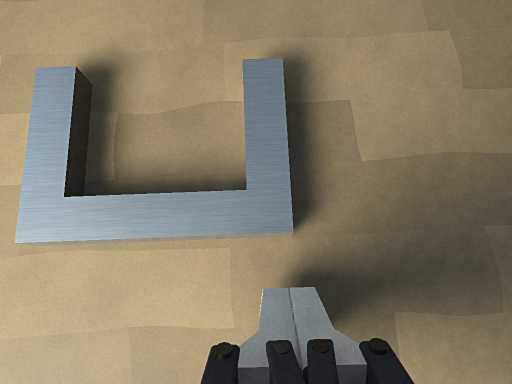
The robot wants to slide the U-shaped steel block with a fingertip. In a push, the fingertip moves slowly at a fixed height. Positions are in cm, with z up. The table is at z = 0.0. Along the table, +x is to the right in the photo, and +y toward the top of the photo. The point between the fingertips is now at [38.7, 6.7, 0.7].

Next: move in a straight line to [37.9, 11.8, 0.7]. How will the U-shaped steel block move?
It slides, and turns counterclockwise by about 20° (seen from above).

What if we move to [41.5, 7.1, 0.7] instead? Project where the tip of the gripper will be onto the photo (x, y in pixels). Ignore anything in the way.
[365, 302]
